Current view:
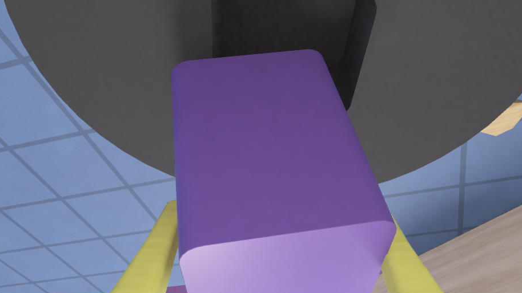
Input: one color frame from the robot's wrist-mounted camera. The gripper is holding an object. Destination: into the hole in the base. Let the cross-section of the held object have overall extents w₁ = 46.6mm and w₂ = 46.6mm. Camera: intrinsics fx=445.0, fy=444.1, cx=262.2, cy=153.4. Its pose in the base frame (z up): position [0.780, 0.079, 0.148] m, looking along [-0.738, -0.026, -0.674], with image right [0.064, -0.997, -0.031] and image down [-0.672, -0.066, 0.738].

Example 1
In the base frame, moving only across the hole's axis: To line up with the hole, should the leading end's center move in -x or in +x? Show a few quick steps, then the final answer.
Move right ≈ 11.6 mm, along [0.05, -1.00, 0.00]
Move away from the camera ≈ -16.7 mm, along [-1.00, -0.05, 0.00]
x: 11.6 × 0.05 + -16.7 × -1.0 = 17.3 mm
=> +x
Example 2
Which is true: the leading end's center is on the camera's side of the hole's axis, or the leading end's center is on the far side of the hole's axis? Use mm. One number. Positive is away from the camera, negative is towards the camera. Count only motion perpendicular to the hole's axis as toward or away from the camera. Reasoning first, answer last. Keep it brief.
Leading end at (250,113), hole at (287,57)
Gap along the axis ≈ 8.3 mm
Pushed straight in, it lands at (251,97)
Its miss has a component of 40.3 px away from the camera
Scale that way ≈ 2.41 px/mm
Offset = 40.3 / 2.41 = 16.7 mm
=> 16.7
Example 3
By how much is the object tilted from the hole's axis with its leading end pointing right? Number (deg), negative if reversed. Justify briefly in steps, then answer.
Leading end at (250,113)
50 mm back along its center line: (277,242)
If it were straight, that would be at (240,245)
The difference has a component of 37.6 px right
At about 3.89 px/mm, that's 37.6 / 3.89 = 9.7 mm
Its tail end leans asin(9.7 / 50) = 11° that way, so its leading end points left
=> -11
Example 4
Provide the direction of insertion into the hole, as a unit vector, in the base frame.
[0.00, 0.00, -1.00]
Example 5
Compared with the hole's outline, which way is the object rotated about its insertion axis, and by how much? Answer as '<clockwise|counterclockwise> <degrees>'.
counterclockwise 4
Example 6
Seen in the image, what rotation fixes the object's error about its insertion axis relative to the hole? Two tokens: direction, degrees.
clockwise 4
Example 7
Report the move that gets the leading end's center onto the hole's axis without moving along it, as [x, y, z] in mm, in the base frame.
[17.2, -10.8, 0.0]
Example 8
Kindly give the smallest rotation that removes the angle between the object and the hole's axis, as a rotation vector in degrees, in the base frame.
[-11, -1, 0]
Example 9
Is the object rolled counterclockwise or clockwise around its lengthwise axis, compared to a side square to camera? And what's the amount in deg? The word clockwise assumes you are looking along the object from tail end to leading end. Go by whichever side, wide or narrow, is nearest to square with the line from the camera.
clockwise, 8 degrees
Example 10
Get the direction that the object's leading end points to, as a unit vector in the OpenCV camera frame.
[-0.16, -0.73, 0.67]
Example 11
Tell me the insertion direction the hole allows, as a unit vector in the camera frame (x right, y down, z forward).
[0.03, -0.74, 0.67]
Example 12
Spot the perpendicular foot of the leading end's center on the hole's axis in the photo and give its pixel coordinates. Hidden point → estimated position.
(287,74)
